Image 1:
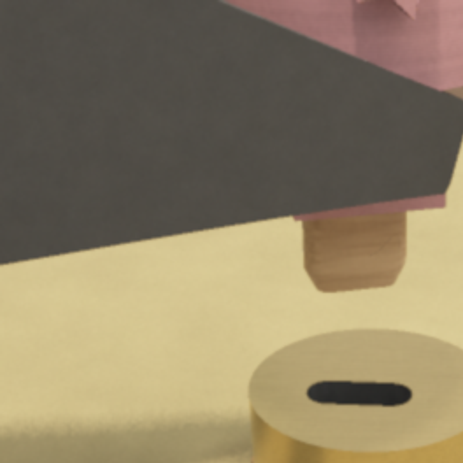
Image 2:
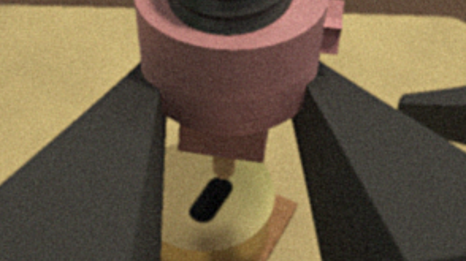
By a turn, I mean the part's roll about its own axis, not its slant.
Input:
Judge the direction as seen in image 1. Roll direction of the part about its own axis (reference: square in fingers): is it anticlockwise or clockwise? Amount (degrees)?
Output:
clockwise, 13 deg

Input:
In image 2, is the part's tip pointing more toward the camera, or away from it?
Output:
away

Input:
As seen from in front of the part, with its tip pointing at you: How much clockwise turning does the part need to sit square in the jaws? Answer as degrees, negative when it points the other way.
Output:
13

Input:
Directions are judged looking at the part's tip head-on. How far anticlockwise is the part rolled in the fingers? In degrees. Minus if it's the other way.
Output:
13
